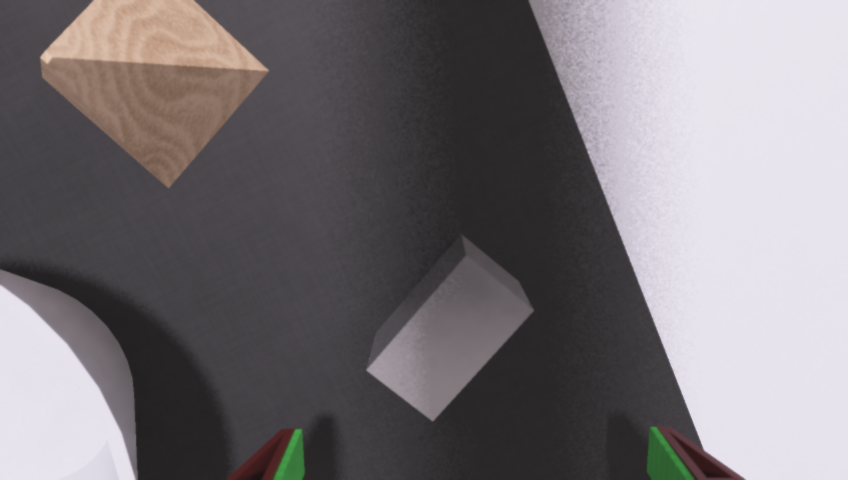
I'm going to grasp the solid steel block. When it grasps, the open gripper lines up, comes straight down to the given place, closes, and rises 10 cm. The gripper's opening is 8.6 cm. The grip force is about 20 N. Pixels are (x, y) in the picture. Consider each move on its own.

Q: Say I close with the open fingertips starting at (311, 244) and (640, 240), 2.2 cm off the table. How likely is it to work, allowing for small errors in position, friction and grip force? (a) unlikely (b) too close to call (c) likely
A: a

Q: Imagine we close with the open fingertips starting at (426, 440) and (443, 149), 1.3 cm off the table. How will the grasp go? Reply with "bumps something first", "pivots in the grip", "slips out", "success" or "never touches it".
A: success

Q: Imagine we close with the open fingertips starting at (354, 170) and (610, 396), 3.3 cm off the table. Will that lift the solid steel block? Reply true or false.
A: false

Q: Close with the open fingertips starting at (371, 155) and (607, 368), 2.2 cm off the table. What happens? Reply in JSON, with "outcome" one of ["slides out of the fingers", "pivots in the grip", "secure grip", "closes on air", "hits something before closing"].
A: {"outcome": "secure grip"}

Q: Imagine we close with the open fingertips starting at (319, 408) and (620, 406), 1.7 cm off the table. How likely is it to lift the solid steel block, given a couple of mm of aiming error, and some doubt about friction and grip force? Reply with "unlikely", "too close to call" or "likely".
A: unlikely

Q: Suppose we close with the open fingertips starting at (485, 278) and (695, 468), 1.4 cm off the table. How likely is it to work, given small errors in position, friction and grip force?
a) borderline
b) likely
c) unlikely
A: c

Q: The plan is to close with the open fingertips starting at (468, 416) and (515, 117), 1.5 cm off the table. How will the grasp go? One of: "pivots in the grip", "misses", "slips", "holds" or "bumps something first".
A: slips
